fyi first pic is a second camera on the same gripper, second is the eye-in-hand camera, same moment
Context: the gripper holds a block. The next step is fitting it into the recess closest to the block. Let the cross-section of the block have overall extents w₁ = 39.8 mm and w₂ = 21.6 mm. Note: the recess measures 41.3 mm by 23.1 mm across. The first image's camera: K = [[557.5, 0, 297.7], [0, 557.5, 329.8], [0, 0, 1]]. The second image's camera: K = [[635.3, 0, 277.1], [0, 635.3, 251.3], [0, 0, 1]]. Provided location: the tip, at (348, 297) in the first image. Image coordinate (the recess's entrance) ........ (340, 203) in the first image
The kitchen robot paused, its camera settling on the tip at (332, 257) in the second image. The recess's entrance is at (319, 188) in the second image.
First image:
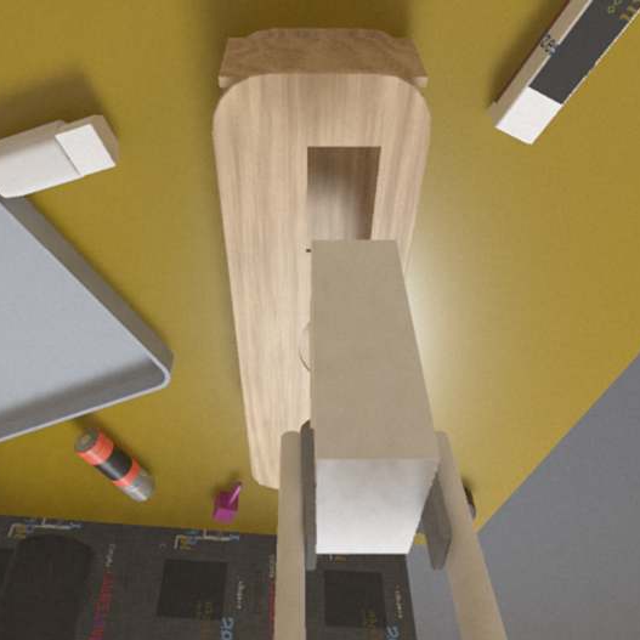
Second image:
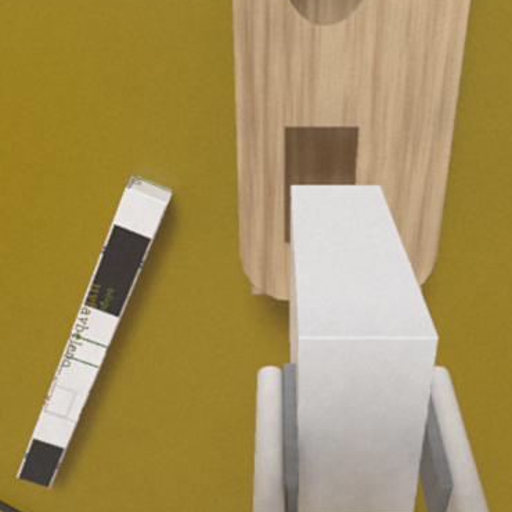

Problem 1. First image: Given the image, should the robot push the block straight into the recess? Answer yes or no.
Yes. It's lined up and straight, so slide it straight in.

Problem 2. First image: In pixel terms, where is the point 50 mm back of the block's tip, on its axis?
(363, 453)

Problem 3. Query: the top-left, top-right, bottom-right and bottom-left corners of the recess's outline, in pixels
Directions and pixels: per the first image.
(307, 146), (381, 146), (369, 252), (306, 252)

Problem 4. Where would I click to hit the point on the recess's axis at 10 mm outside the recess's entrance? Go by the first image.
(342, 220)

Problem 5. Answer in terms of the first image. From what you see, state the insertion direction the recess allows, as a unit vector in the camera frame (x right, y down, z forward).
[0.00, -0.72, 0.70]

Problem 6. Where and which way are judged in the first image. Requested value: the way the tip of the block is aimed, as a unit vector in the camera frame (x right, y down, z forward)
[0.00, -0.72, 0.70]

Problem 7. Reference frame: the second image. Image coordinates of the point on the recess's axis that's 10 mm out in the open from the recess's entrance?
(321, 201)

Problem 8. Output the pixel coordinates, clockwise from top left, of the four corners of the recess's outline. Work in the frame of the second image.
(284, 126), (359, 126), (352, 245), (284, 245)

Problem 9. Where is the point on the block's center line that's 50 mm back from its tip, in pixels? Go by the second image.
(352, 383)

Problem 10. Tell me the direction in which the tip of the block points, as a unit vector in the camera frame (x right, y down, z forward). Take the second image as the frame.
[0.00, -0.46, 0.89]

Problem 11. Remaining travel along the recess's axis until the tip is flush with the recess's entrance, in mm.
47 mm

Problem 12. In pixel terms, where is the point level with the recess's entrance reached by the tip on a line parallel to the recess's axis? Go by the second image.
(321, 188)

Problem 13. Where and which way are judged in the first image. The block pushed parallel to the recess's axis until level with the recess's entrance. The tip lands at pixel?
(339, 203)
